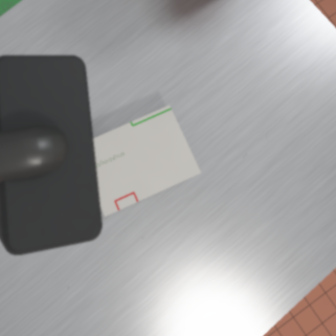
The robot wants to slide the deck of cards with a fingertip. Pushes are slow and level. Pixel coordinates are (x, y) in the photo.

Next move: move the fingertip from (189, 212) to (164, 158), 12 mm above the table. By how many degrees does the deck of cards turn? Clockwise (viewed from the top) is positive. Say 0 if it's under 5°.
-26
